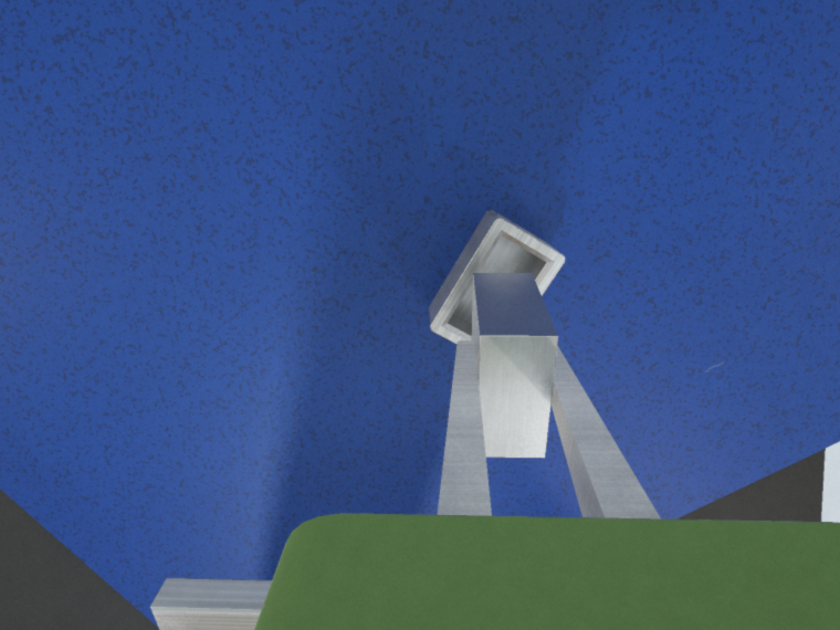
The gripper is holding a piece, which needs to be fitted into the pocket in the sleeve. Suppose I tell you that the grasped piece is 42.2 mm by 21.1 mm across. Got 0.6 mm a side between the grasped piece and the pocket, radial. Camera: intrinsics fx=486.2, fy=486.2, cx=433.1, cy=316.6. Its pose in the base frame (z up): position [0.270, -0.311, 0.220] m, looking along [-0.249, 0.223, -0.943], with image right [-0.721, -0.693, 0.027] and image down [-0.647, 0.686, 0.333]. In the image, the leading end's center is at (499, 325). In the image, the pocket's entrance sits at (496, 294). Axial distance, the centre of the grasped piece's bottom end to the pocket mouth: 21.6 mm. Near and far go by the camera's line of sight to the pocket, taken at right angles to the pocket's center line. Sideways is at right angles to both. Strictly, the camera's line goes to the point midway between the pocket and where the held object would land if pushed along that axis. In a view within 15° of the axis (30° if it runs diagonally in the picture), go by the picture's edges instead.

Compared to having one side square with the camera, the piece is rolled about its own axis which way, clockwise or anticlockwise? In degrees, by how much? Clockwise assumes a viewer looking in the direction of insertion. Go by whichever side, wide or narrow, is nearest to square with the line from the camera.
12° clockwise
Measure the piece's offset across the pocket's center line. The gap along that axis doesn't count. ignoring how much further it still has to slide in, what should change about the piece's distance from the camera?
make it closer
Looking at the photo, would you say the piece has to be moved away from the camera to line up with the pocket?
No
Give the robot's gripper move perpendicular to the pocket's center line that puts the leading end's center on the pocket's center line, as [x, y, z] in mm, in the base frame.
[2.5, -5.3, 0.0]
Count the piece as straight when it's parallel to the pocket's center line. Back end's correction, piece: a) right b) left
a
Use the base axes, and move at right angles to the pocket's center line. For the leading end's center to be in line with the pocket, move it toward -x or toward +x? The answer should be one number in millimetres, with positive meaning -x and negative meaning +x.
-3
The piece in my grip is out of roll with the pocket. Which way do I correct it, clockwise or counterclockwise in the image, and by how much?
Clockwise, by 31°.
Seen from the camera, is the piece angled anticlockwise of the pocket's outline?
Yes
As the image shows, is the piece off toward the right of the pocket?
No
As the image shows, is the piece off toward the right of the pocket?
No
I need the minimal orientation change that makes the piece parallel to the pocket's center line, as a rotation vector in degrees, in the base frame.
[7, 2, 0]
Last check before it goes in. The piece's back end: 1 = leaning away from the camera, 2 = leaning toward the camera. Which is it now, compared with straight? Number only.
1
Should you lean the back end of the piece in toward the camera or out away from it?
toward
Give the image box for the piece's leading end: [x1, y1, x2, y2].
[470, 272, 531, 373]
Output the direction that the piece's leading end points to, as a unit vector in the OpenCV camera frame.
[0.03, -0.43, 0.90]
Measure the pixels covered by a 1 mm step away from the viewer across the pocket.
2.3
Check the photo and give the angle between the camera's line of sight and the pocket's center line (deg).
19
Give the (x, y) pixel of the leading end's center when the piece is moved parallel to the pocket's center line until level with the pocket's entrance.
(491, 307)
